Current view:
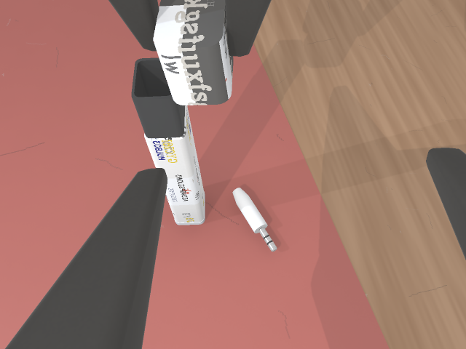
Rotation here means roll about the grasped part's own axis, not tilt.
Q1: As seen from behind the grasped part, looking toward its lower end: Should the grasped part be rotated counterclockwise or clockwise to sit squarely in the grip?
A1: Clockwise

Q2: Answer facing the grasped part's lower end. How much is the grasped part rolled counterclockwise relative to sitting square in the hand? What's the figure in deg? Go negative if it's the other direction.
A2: -4
